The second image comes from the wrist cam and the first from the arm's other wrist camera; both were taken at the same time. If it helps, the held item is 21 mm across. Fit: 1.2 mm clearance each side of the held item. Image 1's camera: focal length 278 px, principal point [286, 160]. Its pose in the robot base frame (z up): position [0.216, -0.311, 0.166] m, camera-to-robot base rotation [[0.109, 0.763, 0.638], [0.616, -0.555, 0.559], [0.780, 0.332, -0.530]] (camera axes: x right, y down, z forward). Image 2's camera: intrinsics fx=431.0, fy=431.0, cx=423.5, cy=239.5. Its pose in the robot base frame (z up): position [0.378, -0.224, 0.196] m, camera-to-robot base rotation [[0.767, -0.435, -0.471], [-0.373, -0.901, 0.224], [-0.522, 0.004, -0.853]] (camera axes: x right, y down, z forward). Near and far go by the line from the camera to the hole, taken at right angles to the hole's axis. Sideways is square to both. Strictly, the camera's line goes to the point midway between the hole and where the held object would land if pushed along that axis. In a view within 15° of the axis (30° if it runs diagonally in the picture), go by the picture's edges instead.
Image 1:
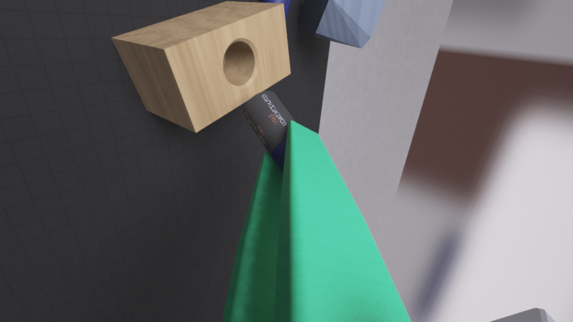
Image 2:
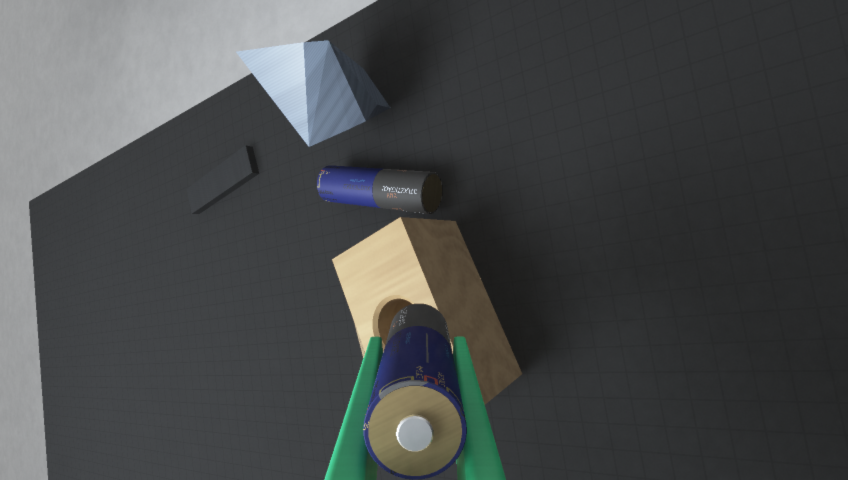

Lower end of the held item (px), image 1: [259, 104]
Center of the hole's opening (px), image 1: [241, 64]
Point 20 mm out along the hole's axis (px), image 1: [269, 70]
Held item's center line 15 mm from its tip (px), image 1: [273, 124]
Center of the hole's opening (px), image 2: [397, 327]
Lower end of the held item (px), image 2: [419, 331]
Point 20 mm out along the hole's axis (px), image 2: [367, 336]
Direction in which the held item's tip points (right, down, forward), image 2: [0.00, -0.08, 1.00]
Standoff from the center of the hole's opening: 13.8 mm
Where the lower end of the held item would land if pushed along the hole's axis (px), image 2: [437, 324]
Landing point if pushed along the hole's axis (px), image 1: [241, 99]

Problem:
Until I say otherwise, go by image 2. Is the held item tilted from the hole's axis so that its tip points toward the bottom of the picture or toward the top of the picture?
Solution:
Up

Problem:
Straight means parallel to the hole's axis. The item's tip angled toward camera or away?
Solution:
away

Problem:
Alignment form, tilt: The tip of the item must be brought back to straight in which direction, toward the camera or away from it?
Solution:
The tip must be brought back 28° toward the camera.

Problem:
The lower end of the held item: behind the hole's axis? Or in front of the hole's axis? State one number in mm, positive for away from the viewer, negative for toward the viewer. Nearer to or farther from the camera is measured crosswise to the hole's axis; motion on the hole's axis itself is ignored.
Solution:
-18.8

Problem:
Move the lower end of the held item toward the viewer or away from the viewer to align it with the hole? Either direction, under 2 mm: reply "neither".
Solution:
Away
